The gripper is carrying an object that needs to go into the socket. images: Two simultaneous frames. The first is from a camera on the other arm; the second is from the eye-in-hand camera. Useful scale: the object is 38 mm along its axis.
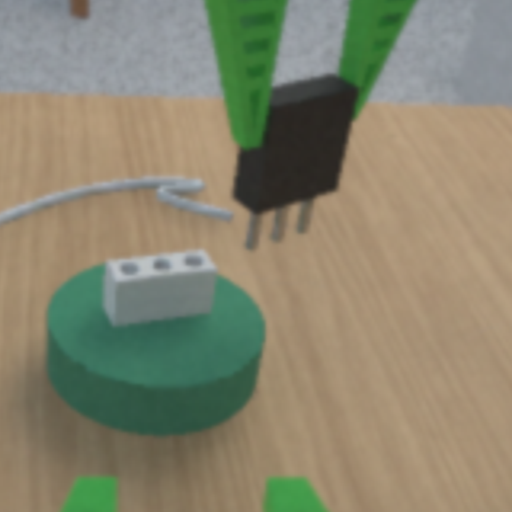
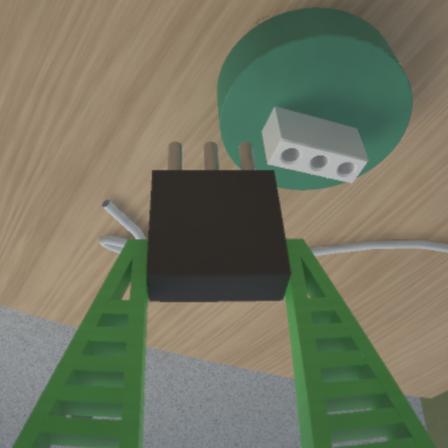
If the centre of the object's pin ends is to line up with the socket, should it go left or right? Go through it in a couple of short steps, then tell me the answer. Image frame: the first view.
Tip at (276, 239), socket at (161, 264)
Gap along the axis ≈ 3.6 mm
Pushed straight in, it lands at (274, 251)
Its miss has a component of 110.2 px right
Scale that way ≈ 4.2 px/mm
Offset = 110.2 / 4.2 = 26.2 mm
Answer: Left
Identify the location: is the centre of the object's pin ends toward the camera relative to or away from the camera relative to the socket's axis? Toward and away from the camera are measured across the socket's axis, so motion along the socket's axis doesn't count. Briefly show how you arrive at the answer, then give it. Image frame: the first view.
The first view: tip at (276, 239), socket at (161, 264)
The second view: tip at (210, 146), socket at (319, 163)
Let g be the gap along the axis, d the offset away from the first view's camera, and s the offset to the right in the first view
s ≈ 26.3 mm
In the first view it looks 8.7 mm out along the axis: 0.84 g + 0.54 d - 0.04 s = 8.7
In the second view it looks -22.6 mm across the axis (right is positive): -0.9 d - 0.44 s = -22.6
Solving: g = 3.7 mm, d = 12.3 mm
Answer: Away
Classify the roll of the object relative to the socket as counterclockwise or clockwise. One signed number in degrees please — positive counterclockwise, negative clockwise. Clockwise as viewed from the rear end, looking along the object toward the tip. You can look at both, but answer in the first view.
16
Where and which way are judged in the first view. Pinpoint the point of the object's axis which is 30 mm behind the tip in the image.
(298, 122)
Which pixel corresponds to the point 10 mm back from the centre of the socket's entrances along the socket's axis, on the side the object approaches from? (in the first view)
(165, 227)
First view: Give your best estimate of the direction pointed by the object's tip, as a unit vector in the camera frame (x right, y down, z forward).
[-0.06, 0.79, 0.61]
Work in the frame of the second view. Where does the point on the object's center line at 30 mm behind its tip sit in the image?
(216, 254)
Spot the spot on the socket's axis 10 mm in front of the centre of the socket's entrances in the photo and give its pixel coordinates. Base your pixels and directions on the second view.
(327, 192)
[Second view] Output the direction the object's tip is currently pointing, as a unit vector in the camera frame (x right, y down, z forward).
[0.00, -0.70, 0.71]
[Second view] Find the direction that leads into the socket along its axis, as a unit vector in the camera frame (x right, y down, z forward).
[0.00, -0.70, 0.71]
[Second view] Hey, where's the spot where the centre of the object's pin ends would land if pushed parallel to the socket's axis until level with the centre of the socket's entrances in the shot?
(209, 136)
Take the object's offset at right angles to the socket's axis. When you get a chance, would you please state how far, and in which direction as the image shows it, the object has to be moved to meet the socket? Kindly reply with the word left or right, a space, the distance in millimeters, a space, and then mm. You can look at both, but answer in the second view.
right 24.8 mm
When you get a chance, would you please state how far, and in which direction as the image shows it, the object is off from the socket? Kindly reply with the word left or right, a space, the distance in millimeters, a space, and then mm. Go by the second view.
left 24.8 mm
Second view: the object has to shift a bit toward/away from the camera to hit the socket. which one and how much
away, 15.0 mm
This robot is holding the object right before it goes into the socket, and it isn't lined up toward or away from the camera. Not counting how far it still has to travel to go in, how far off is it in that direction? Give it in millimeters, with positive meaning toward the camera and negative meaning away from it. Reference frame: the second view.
+15.0 mm
